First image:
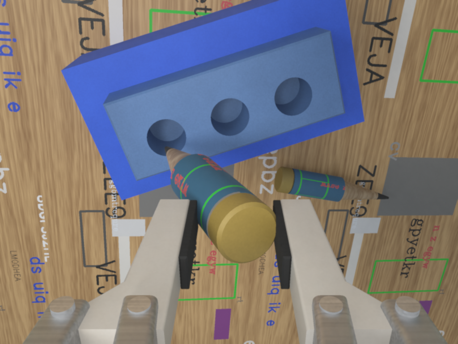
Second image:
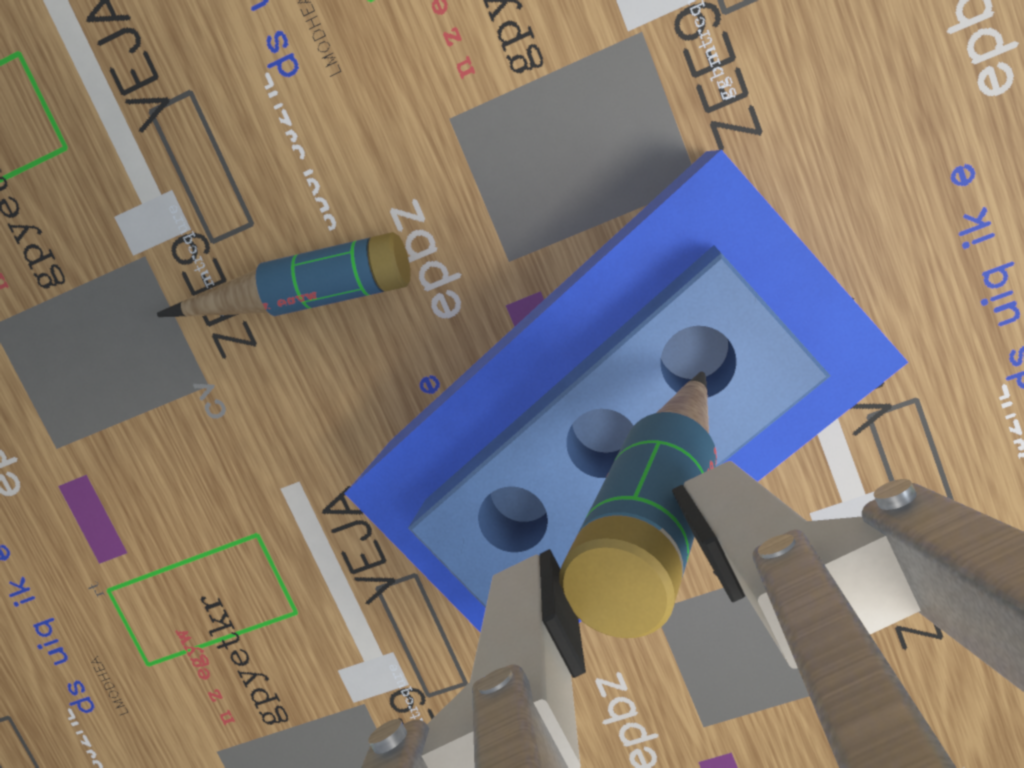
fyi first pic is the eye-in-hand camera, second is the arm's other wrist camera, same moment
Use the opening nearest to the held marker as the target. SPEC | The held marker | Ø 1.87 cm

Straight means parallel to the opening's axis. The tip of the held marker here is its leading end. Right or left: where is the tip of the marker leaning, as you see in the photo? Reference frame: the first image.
left
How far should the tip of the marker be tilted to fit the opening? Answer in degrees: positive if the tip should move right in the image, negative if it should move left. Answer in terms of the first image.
+15°
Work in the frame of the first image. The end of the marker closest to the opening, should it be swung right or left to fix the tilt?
It should be swung right.
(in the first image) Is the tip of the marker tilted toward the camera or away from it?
away
